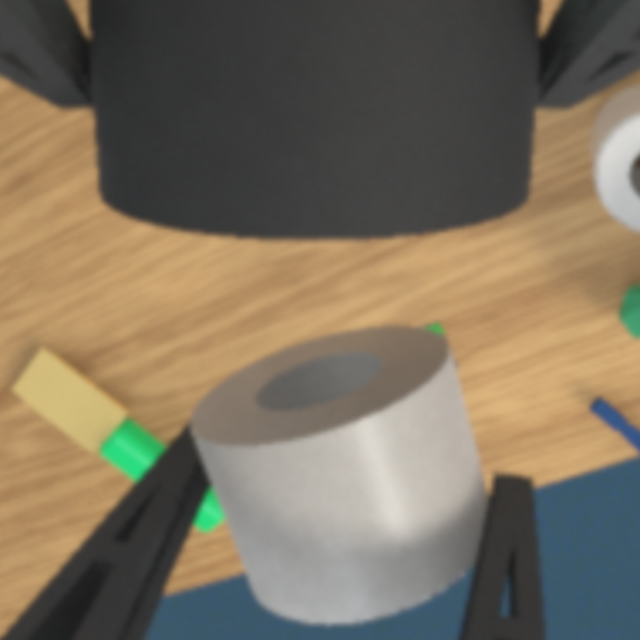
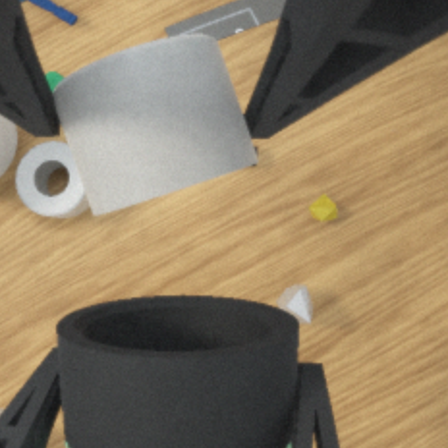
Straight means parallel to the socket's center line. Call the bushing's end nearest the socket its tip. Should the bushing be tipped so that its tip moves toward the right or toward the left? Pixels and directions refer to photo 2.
Its tip should move toward the left.

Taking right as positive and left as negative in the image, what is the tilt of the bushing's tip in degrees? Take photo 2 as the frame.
17°

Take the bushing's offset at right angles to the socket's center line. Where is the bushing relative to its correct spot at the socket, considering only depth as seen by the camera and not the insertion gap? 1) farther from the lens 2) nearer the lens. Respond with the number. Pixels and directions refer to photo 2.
1

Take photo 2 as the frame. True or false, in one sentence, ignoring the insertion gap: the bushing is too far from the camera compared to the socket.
True, it is too far from the camera.
